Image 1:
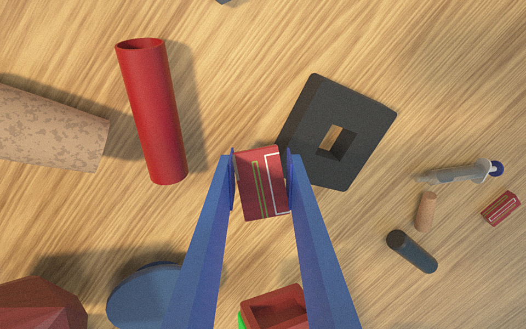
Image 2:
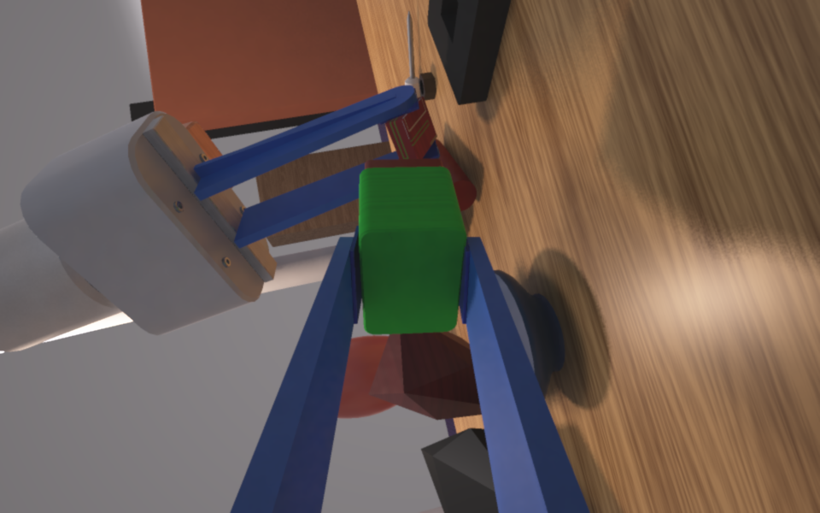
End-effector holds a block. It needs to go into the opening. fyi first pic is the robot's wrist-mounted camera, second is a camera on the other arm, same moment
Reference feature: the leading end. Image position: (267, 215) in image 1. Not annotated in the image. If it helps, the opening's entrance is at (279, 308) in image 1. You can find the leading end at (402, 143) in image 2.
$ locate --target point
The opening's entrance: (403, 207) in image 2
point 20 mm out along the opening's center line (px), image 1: (280, 278)
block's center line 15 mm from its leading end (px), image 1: (261, 181)
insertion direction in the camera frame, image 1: [0.00, 0.91, 0.42]
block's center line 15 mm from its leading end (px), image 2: (413, 130)
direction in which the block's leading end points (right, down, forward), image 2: [-0.30, 0.56, -0.77]
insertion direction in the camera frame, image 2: [0.07, 0.63, -0.77]
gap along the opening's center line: 54.8 mm
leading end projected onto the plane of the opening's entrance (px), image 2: (412, 219)
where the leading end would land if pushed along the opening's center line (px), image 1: (267, 307)
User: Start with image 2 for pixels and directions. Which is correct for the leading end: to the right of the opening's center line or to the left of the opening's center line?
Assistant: right
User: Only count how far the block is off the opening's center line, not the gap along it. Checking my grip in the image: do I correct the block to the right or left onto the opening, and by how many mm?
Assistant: Left, 2.4 mm
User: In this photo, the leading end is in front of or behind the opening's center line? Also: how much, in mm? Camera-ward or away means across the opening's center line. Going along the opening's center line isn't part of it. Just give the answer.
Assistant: 5.5 mm behind
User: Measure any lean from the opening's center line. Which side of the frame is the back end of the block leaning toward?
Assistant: Right
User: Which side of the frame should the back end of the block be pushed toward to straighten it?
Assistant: Left
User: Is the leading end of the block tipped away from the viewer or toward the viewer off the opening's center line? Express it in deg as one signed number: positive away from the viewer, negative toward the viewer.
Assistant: -5.4
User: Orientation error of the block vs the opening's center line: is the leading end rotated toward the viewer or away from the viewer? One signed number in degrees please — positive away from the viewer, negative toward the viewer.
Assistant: -5.4
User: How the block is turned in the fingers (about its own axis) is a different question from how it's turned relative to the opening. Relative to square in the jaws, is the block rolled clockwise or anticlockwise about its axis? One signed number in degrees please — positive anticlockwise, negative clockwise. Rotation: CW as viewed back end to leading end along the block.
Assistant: -1.8
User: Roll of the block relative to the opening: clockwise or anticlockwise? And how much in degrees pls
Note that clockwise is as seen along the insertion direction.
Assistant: 22.9° clockwise
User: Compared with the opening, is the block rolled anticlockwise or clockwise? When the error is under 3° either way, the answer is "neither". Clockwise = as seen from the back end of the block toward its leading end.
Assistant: clockwise
